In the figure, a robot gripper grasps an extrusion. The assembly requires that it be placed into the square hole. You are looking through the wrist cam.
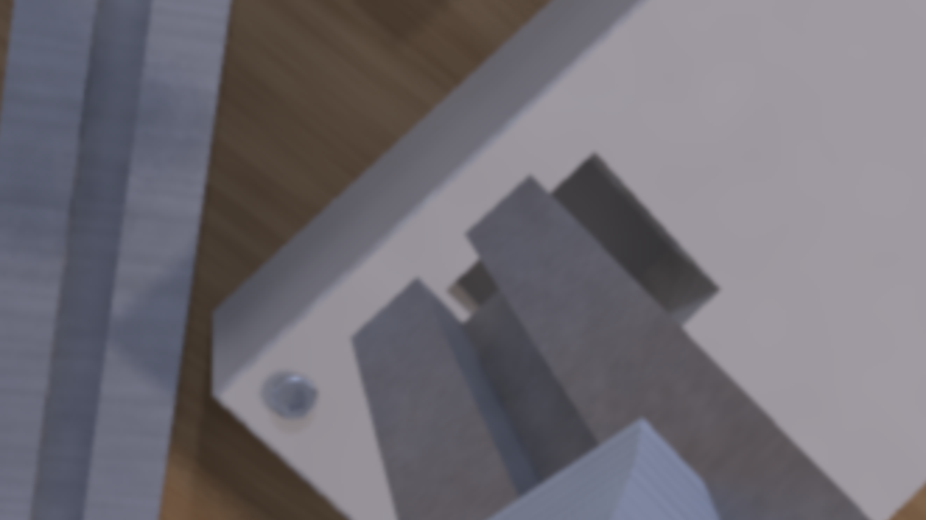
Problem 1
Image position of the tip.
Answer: (520, 337)
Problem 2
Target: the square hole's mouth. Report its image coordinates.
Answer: (586, 290)
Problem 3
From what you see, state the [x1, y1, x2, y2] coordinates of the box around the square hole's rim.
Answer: [445, 151, 720, 424]
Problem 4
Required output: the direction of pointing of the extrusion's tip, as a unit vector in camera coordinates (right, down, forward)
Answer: [-0.28, -0.18, 0.94]
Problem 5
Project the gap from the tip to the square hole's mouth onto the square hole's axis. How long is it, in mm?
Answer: 28.2 mm
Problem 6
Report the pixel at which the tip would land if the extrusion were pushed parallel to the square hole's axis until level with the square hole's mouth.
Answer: (471, 260)
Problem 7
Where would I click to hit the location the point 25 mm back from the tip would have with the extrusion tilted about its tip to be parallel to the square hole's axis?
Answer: (582, 435)
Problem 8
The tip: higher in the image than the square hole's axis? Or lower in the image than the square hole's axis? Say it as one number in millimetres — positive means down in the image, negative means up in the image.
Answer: -4.0
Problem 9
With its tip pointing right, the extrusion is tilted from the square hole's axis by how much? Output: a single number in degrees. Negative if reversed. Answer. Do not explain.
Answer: 1
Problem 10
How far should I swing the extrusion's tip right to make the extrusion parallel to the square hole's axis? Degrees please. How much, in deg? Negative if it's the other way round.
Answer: -1
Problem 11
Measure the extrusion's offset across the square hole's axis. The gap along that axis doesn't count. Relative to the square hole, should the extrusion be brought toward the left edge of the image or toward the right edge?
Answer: It should be brought toward the right edge.
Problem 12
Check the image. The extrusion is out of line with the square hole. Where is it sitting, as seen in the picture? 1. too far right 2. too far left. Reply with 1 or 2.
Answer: 2
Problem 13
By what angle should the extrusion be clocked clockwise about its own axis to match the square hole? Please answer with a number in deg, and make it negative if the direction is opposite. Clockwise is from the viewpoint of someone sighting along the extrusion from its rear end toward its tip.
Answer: -1
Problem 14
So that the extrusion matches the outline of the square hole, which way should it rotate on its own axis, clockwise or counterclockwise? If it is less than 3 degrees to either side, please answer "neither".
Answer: neither
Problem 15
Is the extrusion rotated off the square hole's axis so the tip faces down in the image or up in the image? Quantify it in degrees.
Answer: 0 degrees
